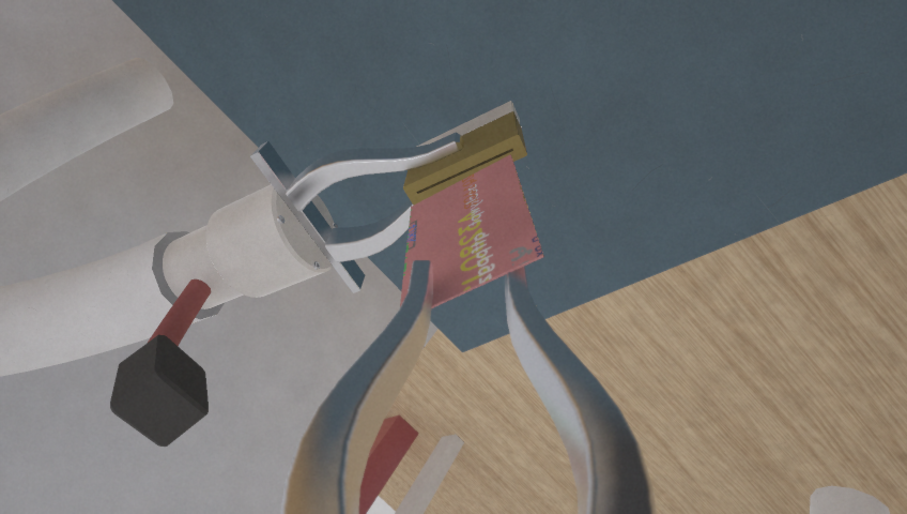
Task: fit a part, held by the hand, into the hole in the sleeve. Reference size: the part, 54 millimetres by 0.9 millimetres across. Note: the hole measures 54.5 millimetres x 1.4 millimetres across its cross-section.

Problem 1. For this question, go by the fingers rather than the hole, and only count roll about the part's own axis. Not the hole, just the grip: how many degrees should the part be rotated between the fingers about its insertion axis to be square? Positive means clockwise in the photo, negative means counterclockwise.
27.6°
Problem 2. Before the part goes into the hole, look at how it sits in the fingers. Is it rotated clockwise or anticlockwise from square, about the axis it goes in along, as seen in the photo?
It's rotated anticlockwise from square.
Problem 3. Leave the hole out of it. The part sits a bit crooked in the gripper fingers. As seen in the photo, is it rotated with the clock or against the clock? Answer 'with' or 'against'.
against
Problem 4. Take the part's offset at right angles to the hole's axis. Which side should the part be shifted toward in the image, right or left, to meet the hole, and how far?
Right, 1.6 mm
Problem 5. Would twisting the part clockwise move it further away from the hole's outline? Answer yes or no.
No
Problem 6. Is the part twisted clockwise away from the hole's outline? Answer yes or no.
No
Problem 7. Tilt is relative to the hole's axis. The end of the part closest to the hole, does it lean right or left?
It leans left.
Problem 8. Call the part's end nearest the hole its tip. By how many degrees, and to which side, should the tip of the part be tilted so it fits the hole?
3.3° to the right
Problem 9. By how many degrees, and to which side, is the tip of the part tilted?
3.3° to the left
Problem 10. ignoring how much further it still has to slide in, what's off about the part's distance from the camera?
it's too close
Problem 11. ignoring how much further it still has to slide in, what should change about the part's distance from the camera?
make it farther
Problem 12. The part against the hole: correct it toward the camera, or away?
away
